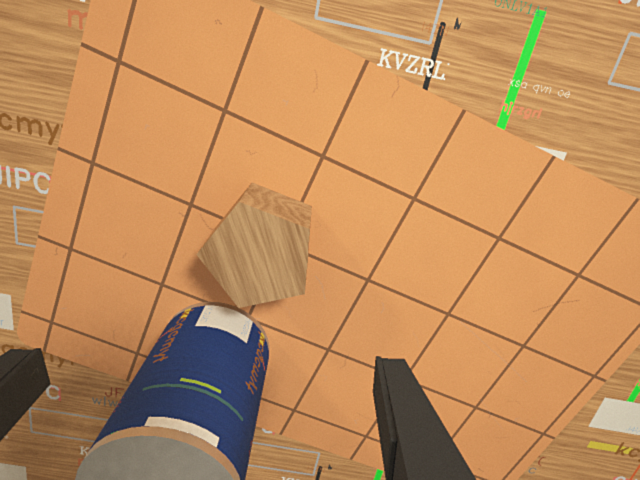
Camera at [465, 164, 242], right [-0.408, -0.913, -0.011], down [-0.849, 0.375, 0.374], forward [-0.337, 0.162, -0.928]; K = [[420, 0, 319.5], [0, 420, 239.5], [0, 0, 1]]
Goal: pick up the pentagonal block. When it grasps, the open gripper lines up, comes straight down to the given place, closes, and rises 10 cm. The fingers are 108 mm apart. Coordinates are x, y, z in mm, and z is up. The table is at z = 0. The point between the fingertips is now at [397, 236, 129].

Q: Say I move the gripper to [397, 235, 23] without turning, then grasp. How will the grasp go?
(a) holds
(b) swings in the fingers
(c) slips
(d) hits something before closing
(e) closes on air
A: a

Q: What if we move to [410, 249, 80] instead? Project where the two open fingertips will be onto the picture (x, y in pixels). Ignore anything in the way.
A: [74, 278] and [323, 284]

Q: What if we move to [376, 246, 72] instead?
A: [131, 326] and [357, 331]

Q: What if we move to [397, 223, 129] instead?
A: [79, 352] and [411, 360]

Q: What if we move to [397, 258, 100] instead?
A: [48, 335] and [315, 342]

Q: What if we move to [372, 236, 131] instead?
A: [90, 422] and [400, 430]
